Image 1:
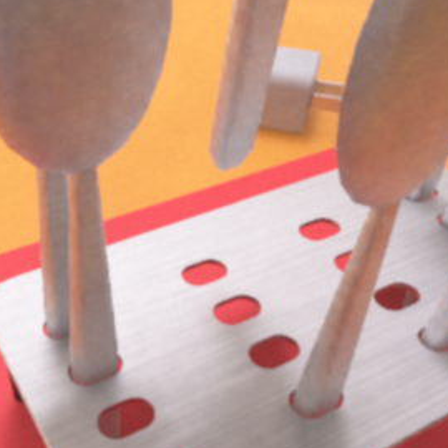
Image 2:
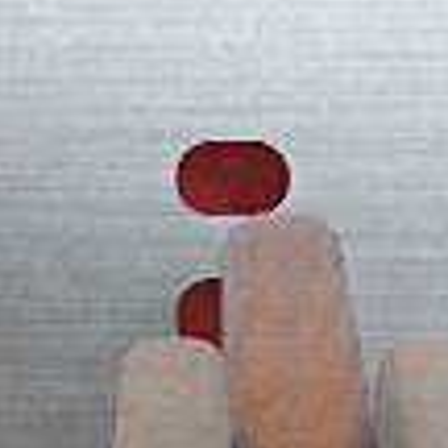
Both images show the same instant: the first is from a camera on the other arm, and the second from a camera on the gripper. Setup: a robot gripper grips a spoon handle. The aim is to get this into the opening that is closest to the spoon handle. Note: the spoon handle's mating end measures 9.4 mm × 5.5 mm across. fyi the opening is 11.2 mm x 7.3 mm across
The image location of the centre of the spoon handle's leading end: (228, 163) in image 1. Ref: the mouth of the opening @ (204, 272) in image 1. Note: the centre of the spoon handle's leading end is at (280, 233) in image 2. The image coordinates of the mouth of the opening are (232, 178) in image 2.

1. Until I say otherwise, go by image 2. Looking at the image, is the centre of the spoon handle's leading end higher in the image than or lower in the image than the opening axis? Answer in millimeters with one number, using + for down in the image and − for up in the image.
-0.1
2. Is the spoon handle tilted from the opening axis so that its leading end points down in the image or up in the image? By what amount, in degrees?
8° up
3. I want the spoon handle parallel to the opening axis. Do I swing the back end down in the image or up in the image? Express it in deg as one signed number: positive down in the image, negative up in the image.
-8
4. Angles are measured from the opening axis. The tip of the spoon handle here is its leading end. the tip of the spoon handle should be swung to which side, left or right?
left
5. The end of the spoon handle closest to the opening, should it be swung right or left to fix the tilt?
It should be swung left.
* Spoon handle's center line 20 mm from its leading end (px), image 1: (246, 73)
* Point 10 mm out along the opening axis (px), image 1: (208, 238)
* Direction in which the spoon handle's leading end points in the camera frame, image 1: [-0.05, 0.60, 0.80]
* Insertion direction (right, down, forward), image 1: [-0.02, 0.71, 0.71]
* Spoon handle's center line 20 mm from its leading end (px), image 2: (289, 325)
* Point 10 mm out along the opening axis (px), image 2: (237, 196)
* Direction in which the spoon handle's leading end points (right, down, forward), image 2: [0.04, -0.08, 1.00]
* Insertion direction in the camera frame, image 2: [0.00, 0.05, 1.00]
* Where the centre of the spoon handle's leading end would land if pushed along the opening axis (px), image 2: (261, 177)
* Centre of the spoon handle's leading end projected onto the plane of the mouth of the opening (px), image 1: (214, 268)
